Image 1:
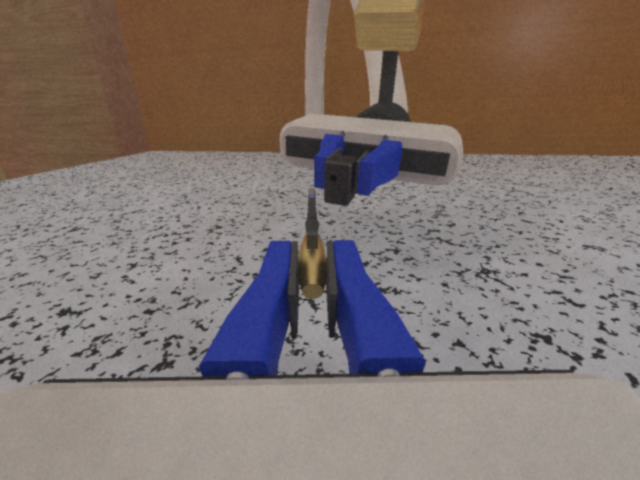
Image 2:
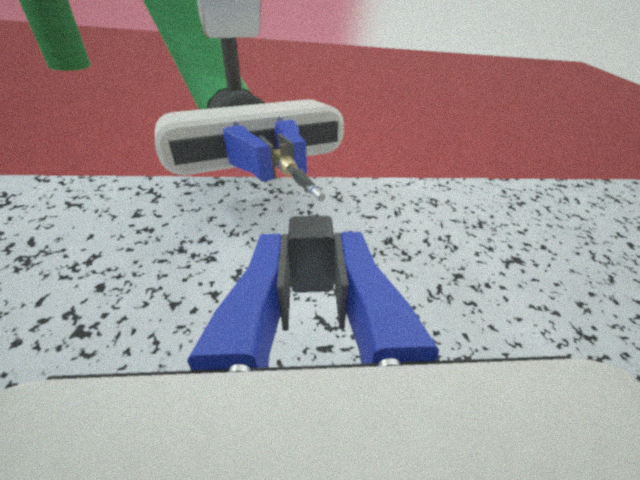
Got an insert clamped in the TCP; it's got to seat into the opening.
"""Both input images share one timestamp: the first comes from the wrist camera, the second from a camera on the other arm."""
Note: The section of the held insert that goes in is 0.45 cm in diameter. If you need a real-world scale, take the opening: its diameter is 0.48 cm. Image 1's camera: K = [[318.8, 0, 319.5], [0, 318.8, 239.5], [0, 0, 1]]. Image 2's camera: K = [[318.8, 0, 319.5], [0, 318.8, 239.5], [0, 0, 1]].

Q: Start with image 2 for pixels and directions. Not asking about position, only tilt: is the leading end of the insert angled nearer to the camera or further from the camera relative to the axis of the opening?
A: Nearer
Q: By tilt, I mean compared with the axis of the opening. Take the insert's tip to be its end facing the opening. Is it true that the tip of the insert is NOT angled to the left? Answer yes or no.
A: yes
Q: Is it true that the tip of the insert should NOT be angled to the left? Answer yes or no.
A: no
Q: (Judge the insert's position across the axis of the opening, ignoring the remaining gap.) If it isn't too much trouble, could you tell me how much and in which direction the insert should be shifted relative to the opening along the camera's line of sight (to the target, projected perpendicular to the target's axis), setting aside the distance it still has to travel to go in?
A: 1 mm away from the camera
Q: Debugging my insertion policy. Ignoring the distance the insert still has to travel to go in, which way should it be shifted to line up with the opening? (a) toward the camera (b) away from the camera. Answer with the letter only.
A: b
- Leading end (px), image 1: (311,191)
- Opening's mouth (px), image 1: (333,178)
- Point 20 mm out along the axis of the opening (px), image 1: (322,189)
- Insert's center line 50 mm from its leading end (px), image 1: (312,245)
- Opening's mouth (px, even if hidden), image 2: (317,234)
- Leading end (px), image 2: (321,197)
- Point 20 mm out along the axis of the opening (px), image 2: (315,209)
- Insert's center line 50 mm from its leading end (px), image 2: (289,167)
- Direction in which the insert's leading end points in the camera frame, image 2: [0.40, 0.48, -0.78]
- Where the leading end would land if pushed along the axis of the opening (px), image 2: (324,231)
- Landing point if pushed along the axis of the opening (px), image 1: (328,175)
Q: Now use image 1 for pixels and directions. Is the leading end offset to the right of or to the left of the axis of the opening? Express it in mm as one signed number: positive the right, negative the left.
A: -3
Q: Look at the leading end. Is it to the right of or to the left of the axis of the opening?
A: Left
